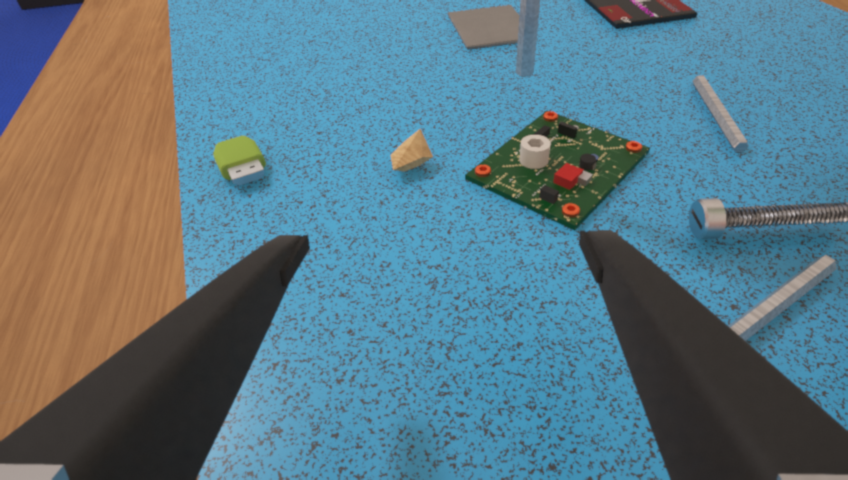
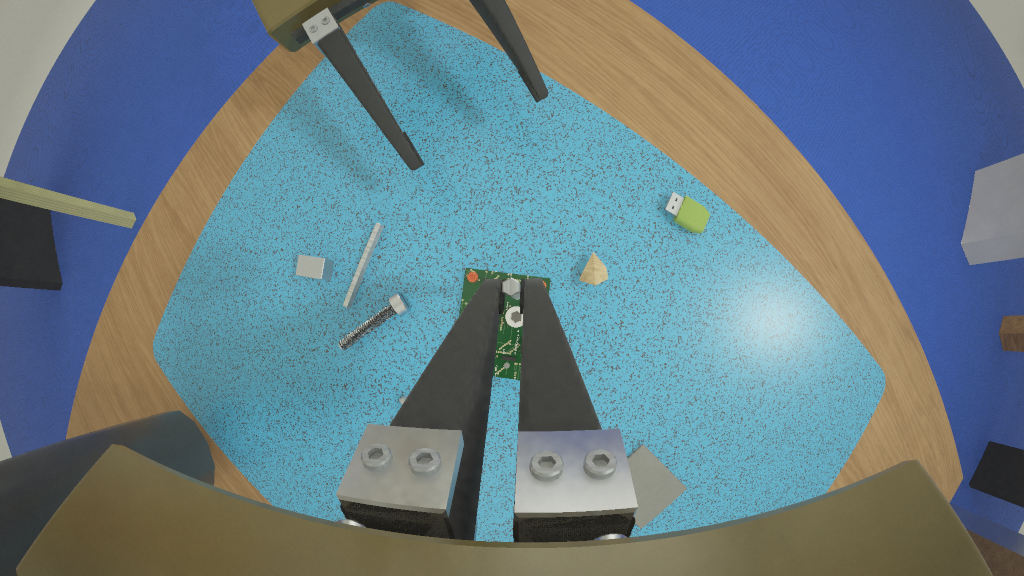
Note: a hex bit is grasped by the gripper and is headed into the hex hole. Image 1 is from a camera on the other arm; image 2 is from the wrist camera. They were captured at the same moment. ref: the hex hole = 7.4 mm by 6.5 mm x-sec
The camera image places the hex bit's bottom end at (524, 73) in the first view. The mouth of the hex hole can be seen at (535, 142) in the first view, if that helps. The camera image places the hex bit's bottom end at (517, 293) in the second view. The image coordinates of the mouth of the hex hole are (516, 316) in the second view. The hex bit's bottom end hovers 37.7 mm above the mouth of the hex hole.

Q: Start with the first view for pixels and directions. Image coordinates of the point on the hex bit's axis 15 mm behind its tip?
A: (527, 34)

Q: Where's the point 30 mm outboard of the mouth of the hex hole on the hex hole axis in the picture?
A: (542, 79)

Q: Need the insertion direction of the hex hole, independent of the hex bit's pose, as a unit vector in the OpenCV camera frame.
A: [0.04, 0.73, 0.69]

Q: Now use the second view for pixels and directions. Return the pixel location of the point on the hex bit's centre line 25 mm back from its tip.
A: (515, 291)

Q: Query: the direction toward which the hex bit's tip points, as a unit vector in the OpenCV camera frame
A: [0.07, 0.07, 1.00]

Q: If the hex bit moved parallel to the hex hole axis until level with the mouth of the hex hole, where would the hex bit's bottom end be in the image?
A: (519, 295)

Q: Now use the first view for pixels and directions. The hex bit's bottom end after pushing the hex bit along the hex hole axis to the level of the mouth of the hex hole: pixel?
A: (518, 156)

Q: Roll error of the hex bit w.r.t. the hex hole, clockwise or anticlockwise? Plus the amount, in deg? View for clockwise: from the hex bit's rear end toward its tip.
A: 8° anticlockwise

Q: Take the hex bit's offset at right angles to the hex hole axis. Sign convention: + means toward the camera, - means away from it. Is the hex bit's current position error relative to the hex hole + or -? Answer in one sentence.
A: The error is +.
